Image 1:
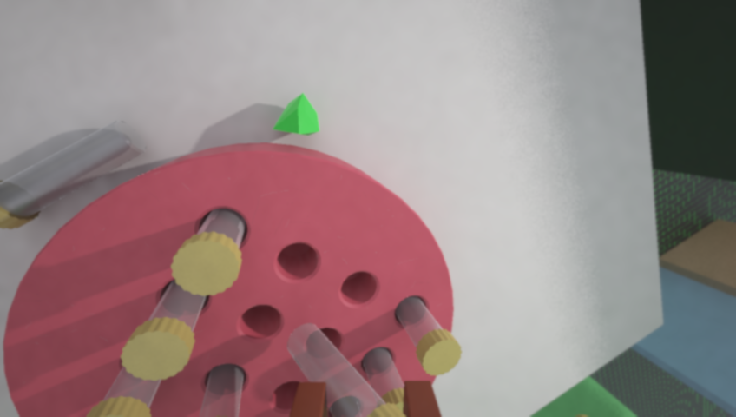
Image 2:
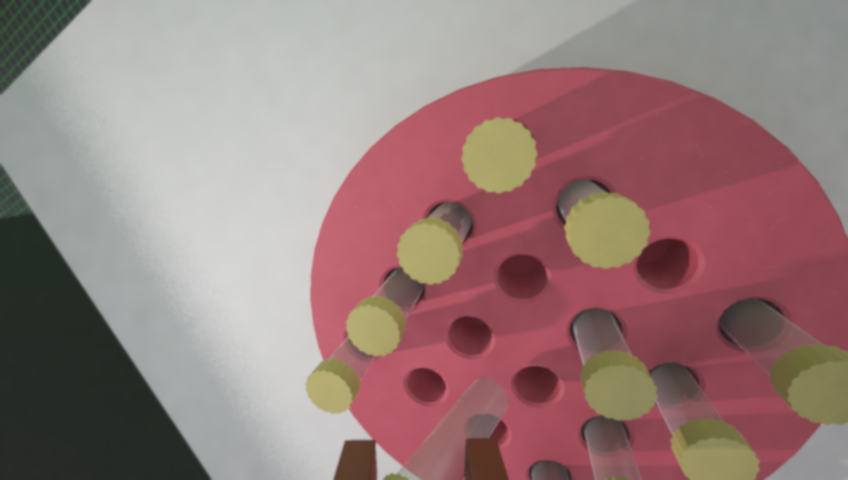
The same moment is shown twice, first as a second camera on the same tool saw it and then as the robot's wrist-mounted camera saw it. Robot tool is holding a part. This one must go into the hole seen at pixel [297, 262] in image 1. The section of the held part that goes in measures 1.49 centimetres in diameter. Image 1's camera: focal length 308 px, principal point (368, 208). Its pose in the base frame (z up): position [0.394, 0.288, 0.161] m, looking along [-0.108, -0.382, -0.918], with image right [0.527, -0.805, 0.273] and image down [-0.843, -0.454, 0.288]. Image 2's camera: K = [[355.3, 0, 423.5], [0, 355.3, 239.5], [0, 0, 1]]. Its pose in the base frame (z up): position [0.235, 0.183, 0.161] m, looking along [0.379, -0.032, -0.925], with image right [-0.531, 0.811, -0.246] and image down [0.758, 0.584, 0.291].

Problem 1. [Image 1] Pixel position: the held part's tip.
(302, 338)
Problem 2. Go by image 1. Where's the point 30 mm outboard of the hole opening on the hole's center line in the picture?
(303, 301)
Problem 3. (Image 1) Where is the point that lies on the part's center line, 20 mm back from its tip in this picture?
(325, 367)
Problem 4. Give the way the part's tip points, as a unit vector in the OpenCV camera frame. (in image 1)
[-0.60, -0.24, 0.76]
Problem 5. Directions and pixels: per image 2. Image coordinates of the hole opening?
(487, 432)
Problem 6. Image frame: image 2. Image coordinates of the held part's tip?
(491, 393)
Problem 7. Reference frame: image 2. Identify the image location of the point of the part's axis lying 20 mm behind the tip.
(465, 428)
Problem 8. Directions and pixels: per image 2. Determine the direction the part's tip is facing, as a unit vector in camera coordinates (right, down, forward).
[0.58, -0.25, 0.78]
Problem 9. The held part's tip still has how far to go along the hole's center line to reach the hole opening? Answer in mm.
11.5 mm
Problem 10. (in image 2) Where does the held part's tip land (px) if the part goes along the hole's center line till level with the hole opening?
(493, 374)
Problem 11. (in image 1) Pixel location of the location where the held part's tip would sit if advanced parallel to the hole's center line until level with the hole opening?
(300, 321)
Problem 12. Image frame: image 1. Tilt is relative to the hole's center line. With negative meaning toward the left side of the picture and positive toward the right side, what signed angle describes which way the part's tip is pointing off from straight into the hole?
-21°
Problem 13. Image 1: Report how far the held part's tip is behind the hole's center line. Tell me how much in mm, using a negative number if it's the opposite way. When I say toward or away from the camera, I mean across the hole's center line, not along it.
30.2
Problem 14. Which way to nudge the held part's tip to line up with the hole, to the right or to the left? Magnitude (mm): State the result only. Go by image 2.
0.0 mm
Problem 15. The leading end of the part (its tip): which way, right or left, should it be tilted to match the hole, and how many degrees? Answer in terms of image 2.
Left, 21°
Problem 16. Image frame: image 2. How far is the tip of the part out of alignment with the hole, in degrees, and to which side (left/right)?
21 degrees, right
